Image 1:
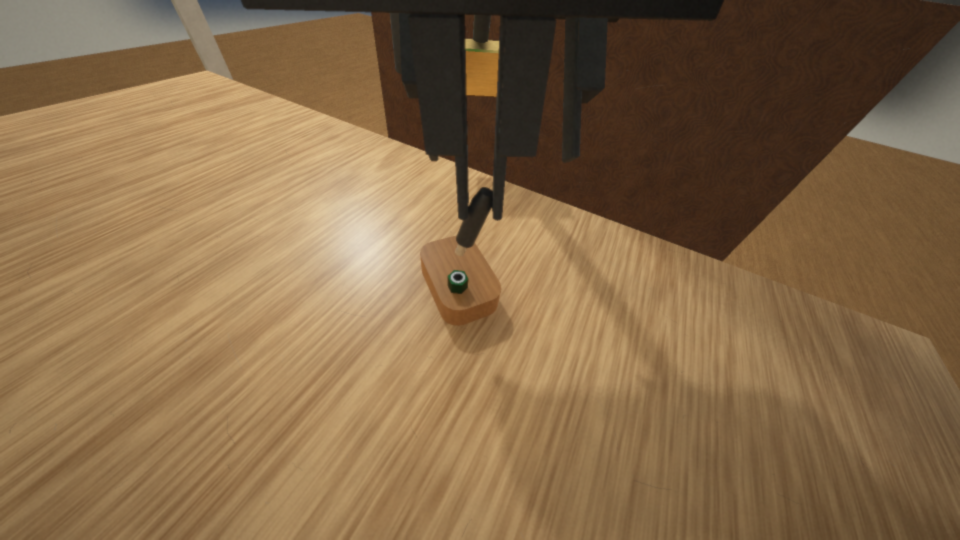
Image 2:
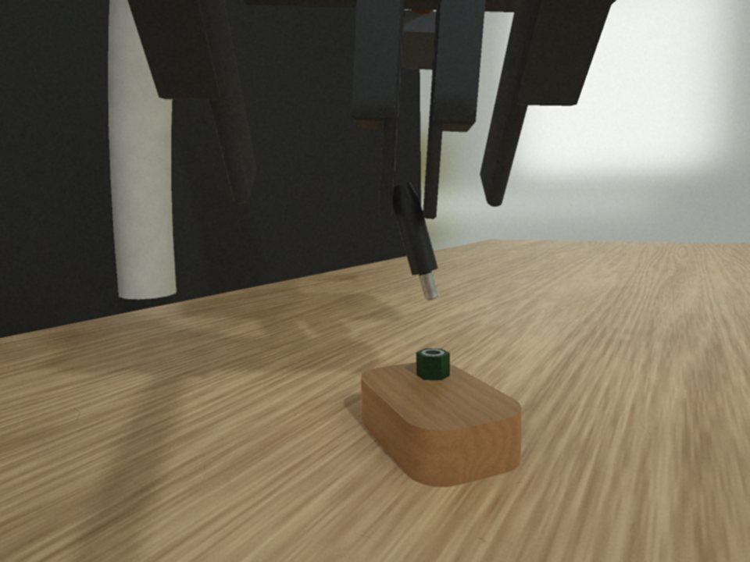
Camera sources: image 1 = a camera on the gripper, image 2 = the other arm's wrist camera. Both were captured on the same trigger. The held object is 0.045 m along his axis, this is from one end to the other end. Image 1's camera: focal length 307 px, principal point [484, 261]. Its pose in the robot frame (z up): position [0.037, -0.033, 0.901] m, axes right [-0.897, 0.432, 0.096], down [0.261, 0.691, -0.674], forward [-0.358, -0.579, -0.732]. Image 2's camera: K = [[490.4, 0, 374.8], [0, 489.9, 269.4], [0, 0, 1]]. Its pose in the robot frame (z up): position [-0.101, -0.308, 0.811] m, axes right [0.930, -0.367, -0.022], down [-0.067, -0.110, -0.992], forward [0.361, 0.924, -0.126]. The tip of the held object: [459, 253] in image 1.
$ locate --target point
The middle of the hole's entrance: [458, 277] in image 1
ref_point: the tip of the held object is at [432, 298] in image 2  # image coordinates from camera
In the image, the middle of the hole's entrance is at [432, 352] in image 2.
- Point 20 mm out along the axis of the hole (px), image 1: [459, 254]
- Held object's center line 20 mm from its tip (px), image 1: [470, 229]
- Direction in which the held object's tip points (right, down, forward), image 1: [-0.34, 0.61, 0.71]
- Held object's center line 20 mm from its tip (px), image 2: [418, 248]
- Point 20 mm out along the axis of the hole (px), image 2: [432, 302]
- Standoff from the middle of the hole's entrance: 21.3 mm
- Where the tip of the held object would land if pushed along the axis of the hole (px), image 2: [432, 352]
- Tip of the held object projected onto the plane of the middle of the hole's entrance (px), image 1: [458, 277]
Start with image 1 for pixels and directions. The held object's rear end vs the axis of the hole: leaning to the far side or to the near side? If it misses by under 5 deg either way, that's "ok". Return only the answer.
ok
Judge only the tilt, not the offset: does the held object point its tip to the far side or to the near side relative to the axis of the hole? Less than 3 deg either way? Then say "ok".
ok
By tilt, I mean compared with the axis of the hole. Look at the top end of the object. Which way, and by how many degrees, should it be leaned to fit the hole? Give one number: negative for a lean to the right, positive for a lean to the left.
+14.6°
